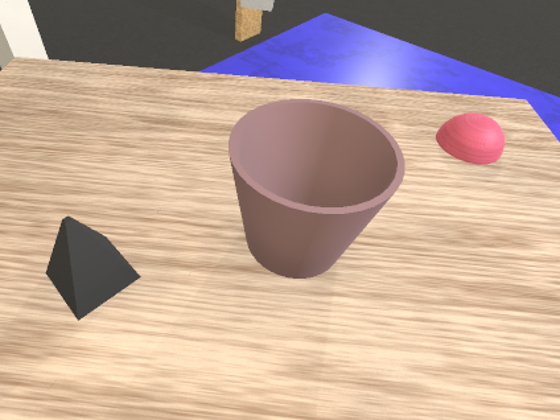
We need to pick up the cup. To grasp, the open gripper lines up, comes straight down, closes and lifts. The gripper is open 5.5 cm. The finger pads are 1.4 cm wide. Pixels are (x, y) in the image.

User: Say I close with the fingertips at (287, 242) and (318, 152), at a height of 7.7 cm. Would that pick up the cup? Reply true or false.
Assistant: false
